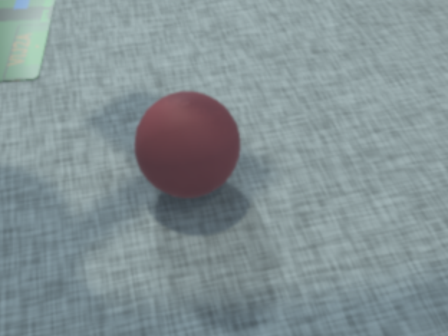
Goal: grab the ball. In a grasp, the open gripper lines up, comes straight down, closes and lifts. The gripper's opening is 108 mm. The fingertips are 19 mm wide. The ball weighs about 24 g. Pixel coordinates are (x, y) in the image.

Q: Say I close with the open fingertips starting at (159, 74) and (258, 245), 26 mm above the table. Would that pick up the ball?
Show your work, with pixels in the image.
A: Way in: clear.
The fingers overlap it by 17 mm from their tips.
Width at the pads: 40 mm
Once gripped, the pads press on it about 10° from head-on.
Weight: about 24 g
Center of mass: (187, 144), 3 mm horizontally from the middle of where it's gripped
The pads can hold that.
Answer: Yes.
